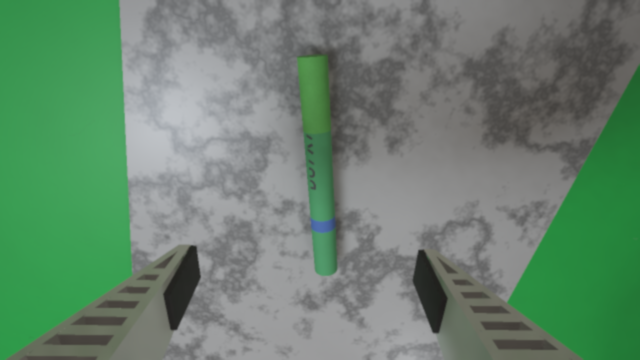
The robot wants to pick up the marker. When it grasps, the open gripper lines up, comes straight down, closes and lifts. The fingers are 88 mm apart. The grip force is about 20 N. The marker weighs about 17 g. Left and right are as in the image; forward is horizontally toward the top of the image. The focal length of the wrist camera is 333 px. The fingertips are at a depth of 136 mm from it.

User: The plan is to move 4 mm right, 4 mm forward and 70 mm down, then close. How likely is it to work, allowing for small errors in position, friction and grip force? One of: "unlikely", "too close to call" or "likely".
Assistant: unlikely
